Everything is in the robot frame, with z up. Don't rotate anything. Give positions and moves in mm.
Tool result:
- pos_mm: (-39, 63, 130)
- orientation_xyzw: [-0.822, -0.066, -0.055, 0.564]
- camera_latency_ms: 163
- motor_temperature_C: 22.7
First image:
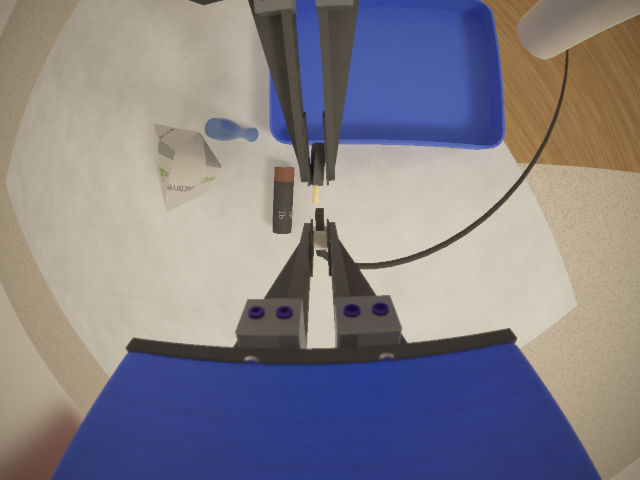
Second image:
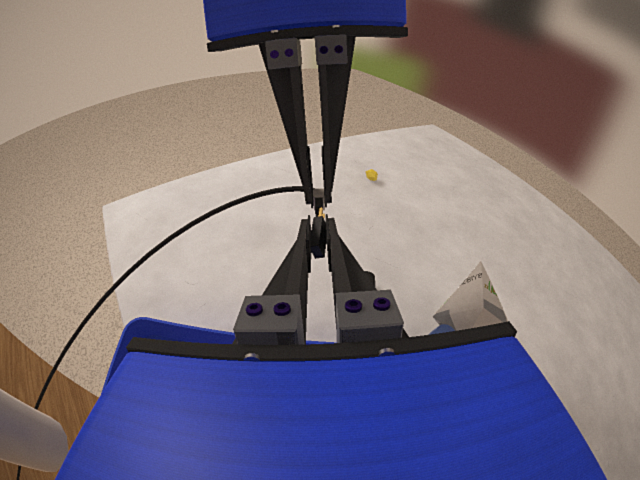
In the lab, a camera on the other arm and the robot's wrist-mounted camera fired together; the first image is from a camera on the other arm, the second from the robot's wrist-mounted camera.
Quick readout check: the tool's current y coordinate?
63
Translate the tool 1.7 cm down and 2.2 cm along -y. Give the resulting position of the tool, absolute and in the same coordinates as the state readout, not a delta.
(-39, 41, 113)
